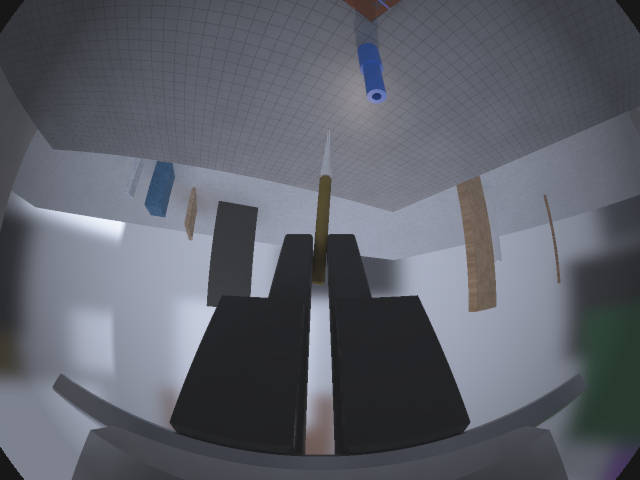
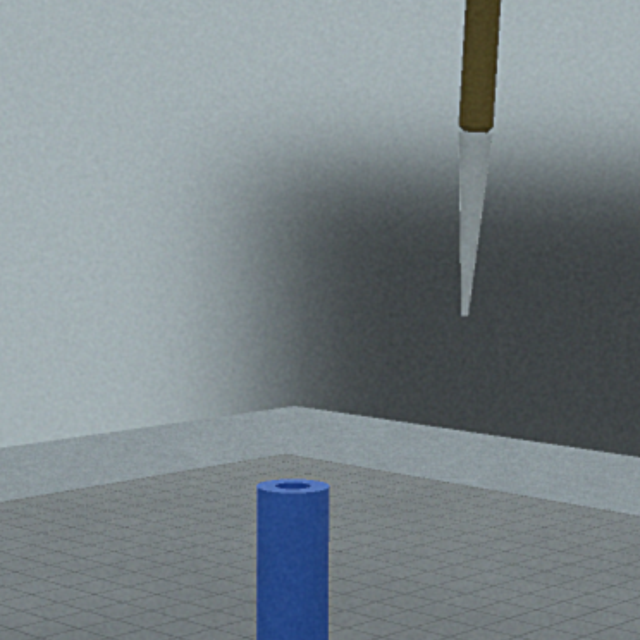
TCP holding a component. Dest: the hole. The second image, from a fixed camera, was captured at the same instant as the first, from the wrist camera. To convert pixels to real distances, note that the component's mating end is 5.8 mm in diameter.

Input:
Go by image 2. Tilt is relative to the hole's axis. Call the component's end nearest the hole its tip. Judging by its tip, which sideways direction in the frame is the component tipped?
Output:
Left

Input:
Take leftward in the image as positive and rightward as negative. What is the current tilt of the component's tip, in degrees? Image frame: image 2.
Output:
2°

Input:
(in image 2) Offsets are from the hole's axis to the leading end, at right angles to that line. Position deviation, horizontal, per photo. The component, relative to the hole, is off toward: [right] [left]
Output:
Right

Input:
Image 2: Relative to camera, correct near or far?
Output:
Far

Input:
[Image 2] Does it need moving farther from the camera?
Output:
Yes.
